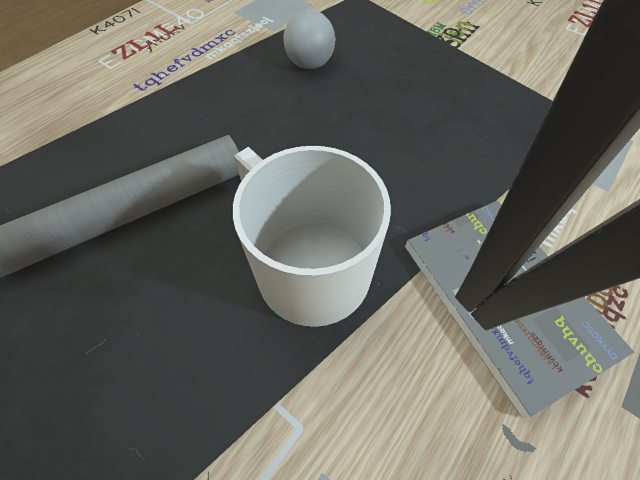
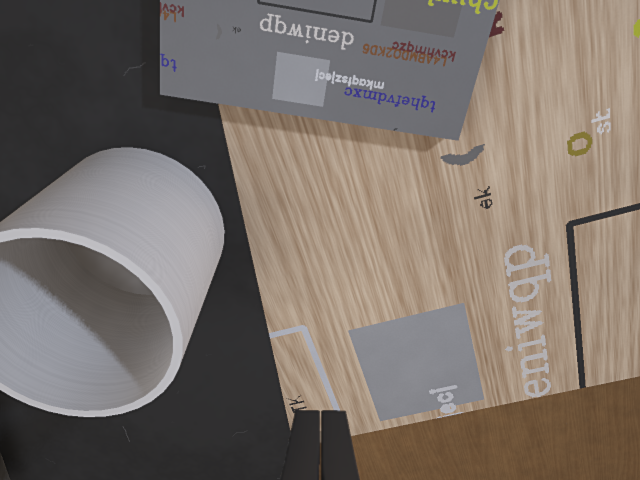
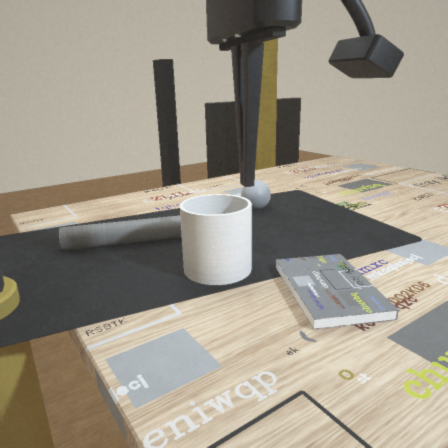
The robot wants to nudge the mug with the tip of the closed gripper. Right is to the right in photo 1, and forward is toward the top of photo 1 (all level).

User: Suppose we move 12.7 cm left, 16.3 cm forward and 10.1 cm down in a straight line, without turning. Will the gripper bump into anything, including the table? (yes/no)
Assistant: yes
